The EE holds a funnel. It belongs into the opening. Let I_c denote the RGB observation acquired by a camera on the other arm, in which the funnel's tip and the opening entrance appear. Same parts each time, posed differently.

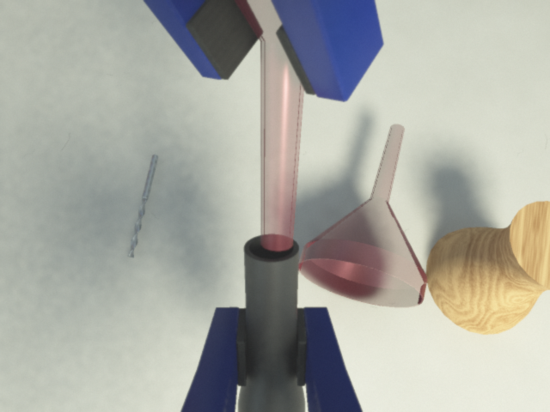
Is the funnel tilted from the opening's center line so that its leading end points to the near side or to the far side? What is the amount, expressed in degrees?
3.5 degrees to the near side
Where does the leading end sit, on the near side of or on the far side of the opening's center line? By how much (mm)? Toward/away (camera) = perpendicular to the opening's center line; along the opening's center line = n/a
0.5 mm to the near side
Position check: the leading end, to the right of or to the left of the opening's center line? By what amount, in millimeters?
1.3 mm right
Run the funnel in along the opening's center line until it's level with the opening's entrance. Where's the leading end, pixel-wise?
(276, 248)
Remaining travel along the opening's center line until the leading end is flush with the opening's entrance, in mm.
1.4 mm

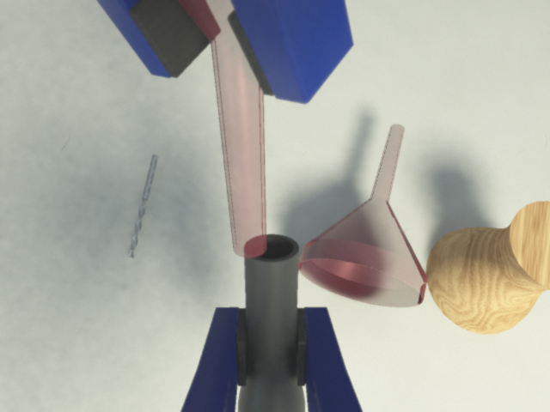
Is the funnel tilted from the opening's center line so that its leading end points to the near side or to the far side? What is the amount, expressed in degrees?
2.8 degrees to the far side
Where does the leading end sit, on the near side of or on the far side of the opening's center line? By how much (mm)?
5.1 mm to the near side
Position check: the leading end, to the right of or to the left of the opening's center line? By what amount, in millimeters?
5.4 mm left
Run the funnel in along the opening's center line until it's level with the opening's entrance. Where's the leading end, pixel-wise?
(250, 258)
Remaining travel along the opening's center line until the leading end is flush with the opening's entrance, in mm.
2.8 mm

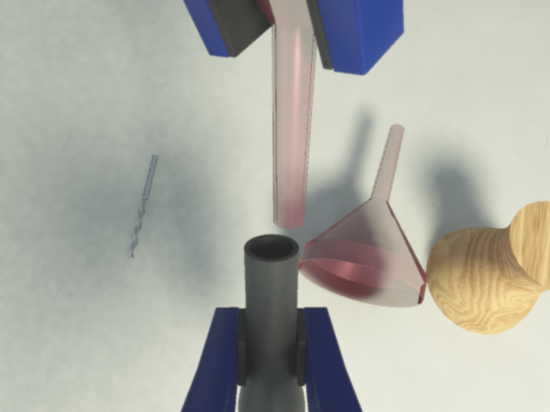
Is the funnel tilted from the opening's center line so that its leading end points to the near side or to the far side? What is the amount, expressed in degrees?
0.7 degrees to the far side
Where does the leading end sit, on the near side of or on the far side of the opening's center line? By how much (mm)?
5.6 mm to the far side
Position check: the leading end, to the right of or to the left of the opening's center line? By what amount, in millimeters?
4.5 mm right
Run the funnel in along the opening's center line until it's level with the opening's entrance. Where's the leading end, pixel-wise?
(288, 236)
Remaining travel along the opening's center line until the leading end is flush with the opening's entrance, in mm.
4.6 mm

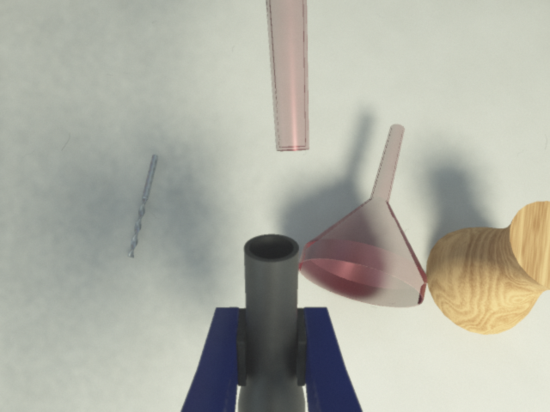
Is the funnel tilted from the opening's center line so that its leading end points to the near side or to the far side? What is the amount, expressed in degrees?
15.4 degrees to the near side
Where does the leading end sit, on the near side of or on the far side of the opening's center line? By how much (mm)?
6.2 mm to the far side
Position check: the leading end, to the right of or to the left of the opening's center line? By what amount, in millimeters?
5.2 mm right
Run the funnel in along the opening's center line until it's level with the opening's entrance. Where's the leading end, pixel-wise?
(291, 235)
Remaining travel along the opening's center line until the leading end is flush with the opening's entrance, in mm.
24.3 mm

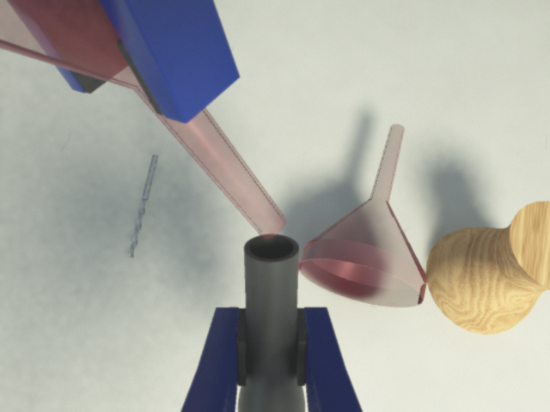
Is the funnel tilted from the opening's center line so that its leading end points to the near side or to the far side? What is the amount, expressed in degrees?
10.6 degrees to the far side
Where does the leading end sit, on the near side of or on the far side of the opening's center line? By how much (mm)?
4.8 mm to the far side
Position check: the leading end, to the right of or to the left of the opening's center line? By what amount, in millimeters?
0.5 mm right
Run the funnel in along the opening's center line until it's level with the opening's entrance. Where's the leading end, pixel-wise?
(273, 238)
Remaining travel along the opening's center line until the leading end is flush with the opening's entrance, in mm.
3.5 mm

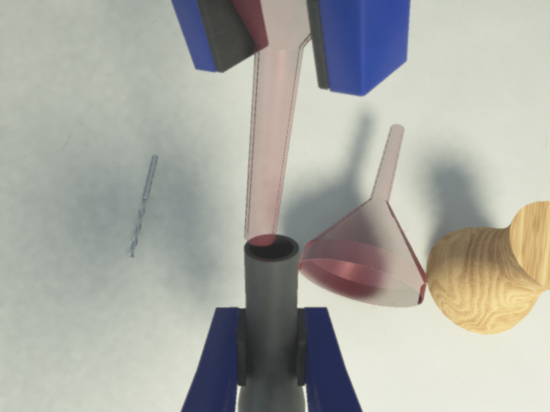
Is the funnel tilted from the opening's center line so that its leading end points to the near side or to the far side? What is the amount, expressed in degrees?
5.1 degrees to the far side
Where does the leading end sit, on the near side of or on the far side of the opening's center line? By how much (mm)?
2.4 mm to the far side
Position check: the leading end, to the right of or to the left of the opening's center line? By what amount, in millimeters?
3.0 mm left
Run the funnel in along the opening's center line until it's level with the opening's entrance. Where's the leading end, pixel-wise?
(259, 242)
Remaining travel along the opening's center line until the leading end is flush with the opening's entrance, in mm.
1.7 mm

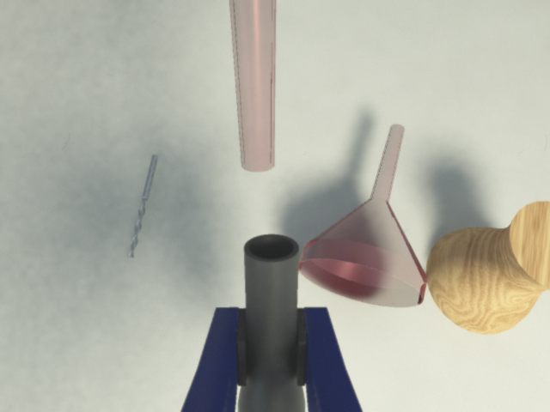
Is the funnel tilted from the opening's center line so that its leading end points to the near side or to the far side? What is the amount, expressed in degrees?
3.7 degrees to the far side
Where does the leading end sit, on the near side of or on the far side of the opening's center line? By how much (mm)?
4.3 mm to the far side
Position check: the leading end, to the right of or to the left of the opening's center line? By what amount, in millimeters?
3.2 mm left
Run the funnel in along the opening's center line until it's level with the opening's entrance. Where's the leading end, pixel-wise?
(259, 239)
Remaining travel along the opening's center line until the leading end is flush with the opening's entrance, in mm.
21.0 mm

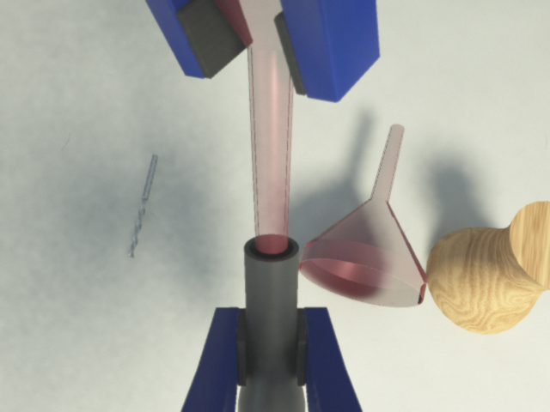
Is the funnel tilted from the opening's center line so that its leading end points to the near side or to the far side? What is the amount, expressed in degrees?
0.0 degrees
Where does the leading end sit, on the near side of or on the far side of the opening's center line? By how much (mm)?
0.0 mm
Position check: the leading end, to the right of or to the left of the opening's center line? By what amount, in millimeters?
0.0 mm
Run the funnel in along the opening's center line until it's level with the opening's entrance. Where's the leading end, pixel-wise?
(271, 247)
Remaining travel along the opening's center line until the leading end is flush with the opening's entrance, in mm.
0.5 mm
